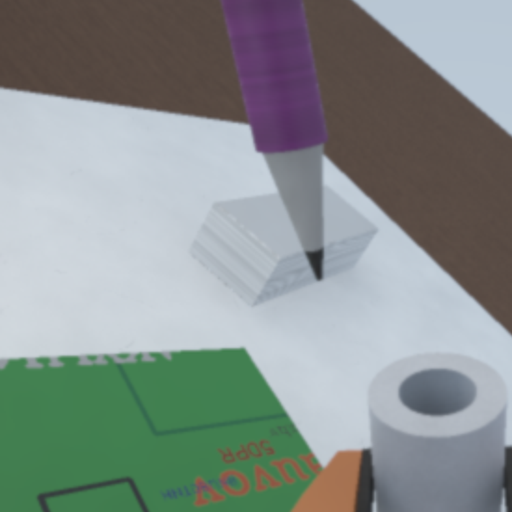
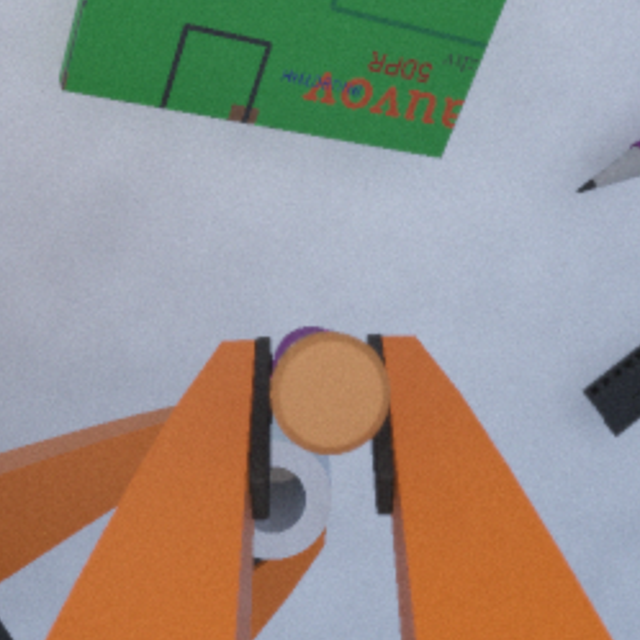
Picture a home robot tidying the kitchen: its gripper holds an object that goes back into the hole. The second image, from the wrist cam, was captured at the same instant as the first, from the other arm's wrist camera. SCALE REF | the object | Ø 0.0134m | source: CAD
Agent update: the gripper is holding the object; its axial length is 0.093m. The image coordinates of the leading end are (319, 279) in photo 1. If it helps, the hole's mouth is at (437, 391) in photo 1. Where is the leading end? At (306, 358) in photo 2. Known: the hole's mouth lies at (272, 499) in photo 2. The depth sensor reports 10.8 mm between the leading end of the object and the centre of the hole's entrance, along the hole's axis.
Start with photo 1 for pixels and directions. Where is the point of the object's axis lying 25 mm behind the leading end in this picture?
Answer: (294, 155)
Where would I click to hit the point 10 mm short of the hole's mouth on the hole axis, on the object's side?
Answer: (436, 344)
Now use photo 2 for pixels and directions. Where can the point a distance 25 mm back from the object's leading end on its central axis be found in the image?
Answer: (310, 364)
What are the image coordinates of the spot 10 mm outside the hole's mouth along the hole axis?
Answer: (271, 516)
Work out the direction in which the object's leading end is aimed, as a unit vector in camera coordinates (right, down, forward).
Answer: [-0.08, 0.16, 0.98]
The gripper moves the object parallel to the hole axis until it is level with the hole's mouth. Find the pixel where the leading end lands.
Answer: (306, 348)
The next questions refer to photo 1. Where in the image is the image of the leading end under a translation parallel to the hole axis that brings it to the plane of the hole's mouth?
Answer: (324, 325)
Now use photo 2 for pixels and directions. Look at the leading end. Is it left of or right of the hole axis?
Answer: right
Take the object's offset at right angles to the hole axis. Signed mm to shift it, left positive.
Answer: 7 mm
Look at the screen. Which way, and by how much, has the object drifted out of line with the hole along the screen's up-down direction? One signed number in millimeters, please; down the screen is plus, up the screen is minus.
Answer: -32 mm
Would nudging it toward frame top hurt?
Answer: Yes
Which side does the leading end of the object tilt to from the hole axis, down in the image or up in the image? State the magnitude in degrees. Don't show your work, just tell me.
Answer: 8.7° down
